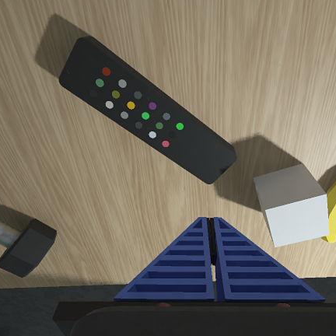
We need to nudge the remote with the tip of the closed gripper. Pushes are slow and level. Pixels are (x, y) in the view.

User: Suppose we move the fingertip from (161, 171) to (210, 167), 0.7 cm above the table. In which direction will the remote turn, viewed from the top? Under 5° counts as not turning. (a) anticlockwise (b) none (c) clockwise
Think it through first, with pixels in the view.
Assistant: In the view, it goes mostly right.
The center of mass is at (157, 119).
The push's line passes below the center of mass.
Pushing right, below the center of mass, turns it counterclockwise.
Answer: a
